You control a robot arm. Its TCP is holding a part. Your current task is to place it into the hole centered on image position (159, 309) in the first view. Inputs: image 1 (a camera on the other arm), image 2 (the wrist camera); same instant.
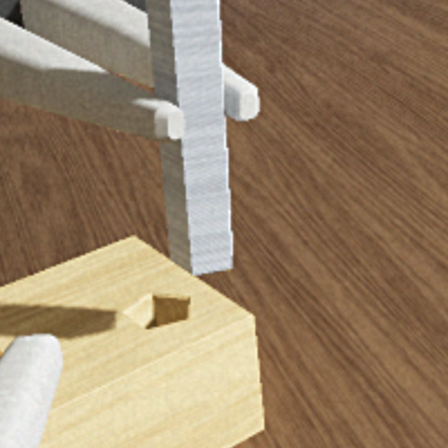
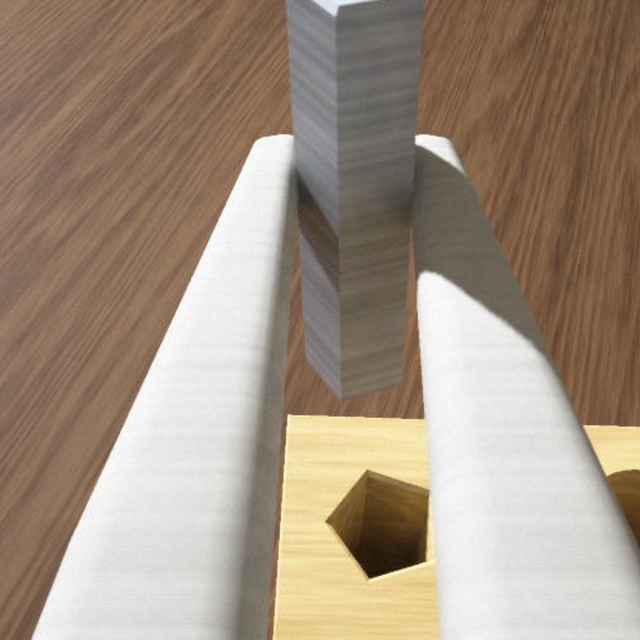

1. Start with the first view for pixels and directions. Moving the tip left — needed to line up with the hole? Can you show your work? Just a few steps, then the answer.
Tip at [204, 262], hole at [159, 309]
Gap along the axis ≈ 17.9 mm
Pushed straight in, it lands at [213, 326]
Its miss has a component of 50.2 px right
Scale that way ≈ 4.09 px/mm
Offset = 50.2 / 4.09 = 12.3 mm
Answer: Yes
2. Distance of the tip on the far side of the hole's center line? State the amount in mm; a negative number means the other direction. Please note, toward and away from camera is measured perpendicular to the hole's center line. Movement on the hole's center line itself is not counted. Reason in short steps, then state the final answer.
The first view: tip at [204, 262], hole at [159, 309]
The second view: tip at [357, 362], hole at [386, 523]
Let g be the gap along the axis, d the offset away from the first view's camera, and s the offset to the right in the first view
s ≈ 12.3 mm
In the first view it looks 9.1 mm out along the axis: 0.85 g + 0.53 d - 0.02 s = 9.1
In the second view it looks 21.1 mm out along the axis: 0.47 g - 0.84 d + 0.28 s = 21.1
Solving: g = 17.9 mm, d = -11.0 mm
Answer: -11.0
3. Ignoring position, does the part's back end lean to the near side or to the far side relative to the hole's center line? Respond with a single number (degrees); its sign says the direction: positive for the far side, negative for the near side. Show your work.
If it were straight, the part would be seen about 61° from end-on
It's seen about 62° from end-on
Its back end leans 62 - 61 = 1° to the far side, so its tip points to the near side
Answer: 1
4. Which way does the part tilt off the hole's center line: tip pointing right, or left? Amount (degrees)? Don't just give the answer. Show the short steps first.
Tip at [204, 262]
50 mm back along its center line: [188, 39]
If it were straight, that would be at [176, 42]
The difference has a component of 12.7 px right
At about 5.04 px/mm, that's 12.7 / 5.04 = 2.5 mm
Its back end leans asin(2.5 / 50) = 3° that way, so its tip points left
Answer: 3 degrees left
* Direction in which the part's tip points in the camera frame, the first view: [0.01, 0.83, 0.56]
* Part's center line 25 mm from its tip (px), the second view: [358, 245]
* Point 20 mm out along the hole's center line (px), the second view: [398, 449]
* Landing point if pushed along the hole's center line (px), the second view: [351, 429]
